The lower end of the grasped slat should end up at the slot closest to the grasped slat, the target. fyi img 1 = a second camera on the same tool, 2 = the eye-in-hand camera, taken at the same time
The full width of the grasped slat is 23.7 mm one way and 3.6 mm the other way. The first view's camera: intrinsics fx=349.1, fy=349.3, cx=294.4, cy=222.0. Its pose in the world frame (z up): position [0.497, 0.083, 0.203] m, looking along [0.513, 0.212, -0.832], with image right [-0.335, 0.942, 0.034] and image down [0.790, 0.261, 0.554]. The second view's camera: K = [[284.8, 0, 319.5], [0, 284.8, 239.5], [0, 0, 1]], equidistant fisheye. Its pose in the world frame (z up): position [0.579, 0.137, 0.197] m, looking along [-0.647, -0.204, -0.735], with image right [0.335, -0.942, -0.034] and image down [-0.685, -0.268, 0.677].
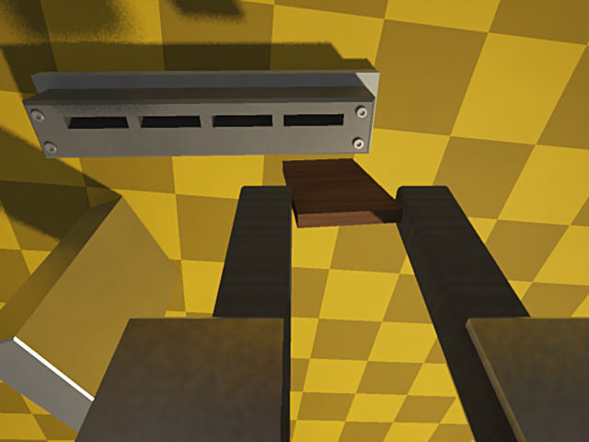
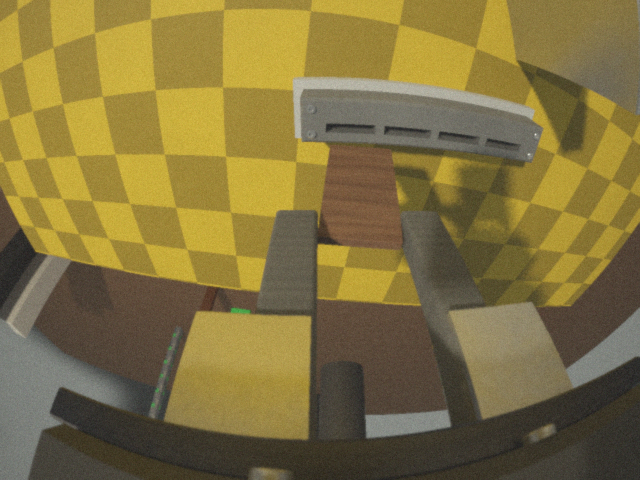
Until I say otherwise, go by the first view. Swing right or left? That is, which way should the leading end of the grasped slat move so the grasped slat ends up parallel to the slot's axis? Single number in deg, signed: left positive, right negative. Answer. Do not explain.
-6
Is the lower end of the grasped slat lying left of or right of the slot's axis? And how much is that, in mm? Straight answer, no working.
Left, 2.4 mm
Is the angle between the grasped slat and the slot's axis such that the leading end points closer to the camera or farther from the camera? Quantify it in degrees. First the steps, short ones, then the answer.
Leading end at (317,164)
30 mm back along its center line: (335,194)
If it were straight, that would be at (327,211)
The difference has a component of 13.6 px closer to the camera
At about 3.24 px/mm, that's 13.6 / 3.24 = 4.2 mm
Its rear end leans asin(4.2 / 30) = 8° that way, so its leading end points farther from the camera
Final answer: Farther, 8 degrees
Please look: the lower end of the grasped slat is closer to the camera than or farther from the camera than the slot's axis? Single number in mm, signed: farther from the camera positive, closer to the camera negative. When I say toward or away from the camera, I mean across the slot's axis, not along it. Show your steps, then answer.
The first view: leading end at (317,164), slot at (313,120)
The second view: leading end at (360,150), slot at (350,128)
Let g be the gap along the axis, d the offset away from the first view's camera, and s the offset to the right in the first view
s ≈ -2.4 mm
In the first view it looks 14.2 mm out along the axis: 0.31 g + 0.95 d + 0.02 s = 14.2
In the second view it looks 9.0 mm out along the axis: 0.35 g - 0.94 d + 0.04 s = 9.0
Solving: g = 35.3 mm, d = 3.5 mm
Final answer: 3.5
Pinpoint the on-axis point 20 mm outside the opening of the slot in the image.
(318,137)
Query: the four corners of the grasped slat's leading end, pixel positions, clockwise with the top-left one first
(282,160), (351,157), (351,168), (282,171)
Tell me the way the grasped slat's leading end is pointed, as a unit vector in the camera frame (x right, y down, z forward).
[-0.10, -0.41, 0.91]
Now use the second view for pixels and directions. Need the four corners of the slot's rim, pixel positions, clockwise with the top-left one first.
(325,123), (375,125), (375,134), (325,132)
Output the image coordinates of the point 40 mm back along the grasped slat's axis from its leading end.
(360,227)
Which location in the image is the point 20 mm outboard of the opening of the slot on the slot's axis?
(353,144)
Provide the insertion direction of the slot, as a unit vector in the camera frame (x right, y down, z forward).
[0.03, -0.68, 0.74]
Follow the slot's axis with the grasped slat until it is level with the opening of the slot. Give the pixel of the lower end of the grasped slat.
(354,121)
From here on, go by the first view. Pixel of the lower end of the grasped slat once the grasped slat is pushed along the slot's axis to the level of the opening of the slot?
(310,129)
